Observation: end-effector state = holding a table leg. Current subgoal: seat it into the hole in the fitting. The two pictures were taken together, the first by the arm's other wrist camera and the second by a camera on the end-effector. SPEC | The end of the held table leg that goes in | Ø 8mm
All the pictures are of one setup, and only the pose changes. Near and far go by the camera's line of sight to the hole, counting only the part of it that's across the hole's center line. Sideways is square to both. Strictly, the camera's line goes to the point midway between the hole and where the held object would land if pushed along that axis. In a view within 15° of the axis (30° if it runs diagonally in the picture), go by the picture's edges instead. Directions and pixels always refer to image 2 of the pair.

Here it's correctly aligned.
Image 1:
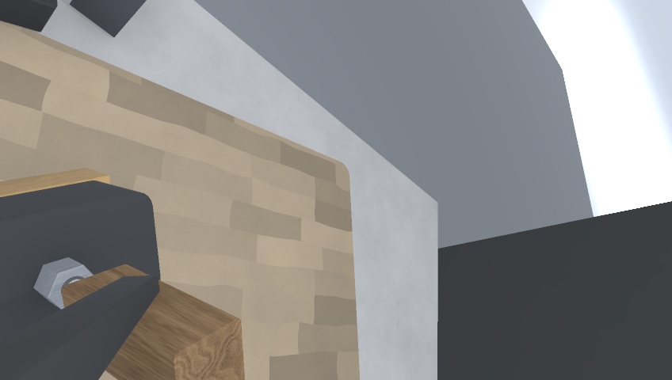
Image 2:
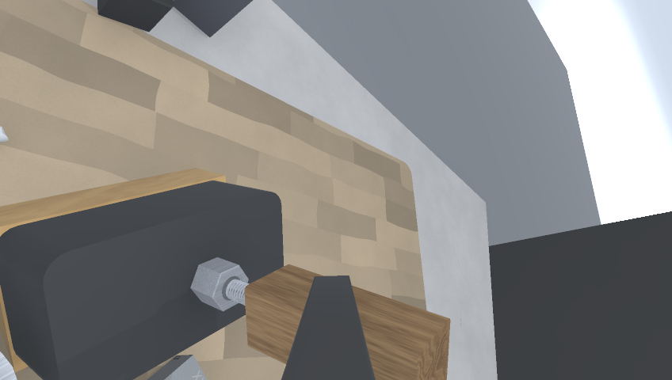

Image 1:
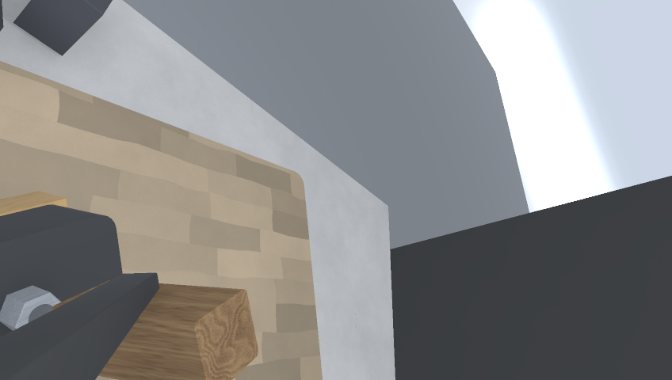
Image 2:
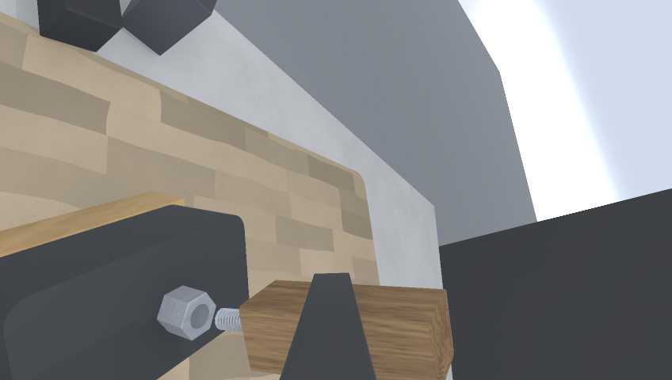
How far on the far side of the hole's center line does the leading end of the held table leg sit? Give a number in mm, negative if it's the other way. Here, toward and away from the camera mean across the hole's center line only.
-1.0
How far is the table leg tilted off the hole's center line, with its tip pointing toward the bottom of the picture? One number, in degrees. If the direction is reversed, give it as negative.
9
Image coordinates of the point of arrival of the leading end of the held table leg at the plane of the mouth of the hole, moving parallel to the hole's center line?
(200, 311)

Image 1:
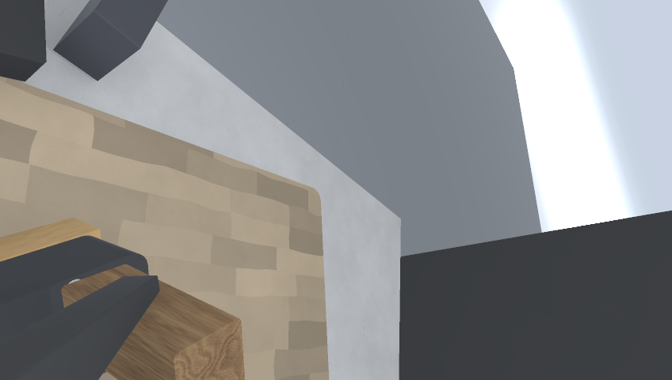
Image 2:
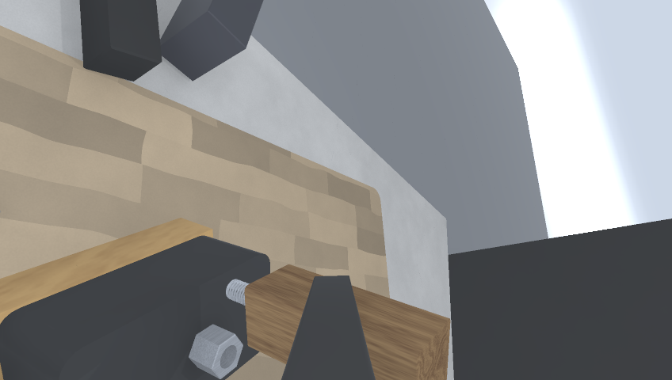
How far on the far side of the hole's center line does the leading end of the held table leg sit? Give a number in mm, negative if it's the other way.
-21.9
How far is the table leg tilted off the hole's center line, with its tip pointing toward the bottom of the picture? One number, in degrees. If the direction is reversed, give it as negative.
-1
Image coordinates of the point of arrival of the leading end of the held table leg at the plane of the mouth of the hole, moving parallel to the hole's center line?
(225, 285)

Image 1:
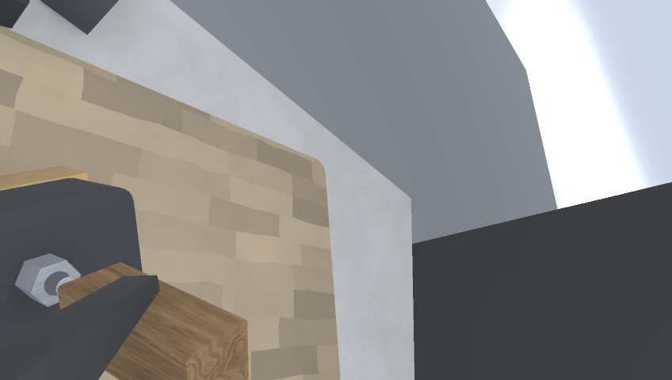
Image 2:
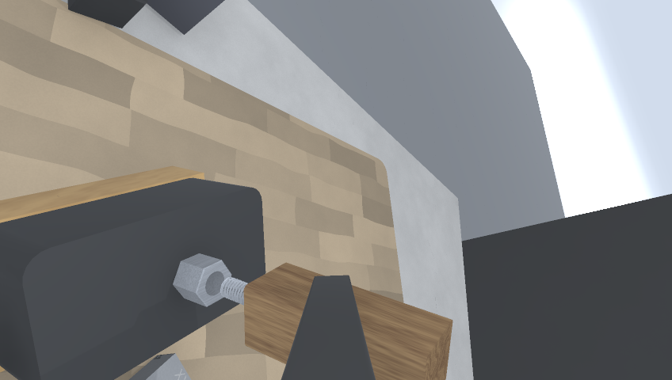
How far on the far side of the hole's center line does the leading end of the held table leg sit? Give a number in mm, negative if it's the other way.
-0.2
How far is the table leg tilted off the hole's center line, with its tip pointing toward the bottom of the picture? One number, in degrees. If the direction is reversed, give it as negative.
-2
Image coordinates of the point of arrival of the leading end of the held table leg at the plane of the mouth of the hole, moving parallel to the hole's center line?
(215, 282)
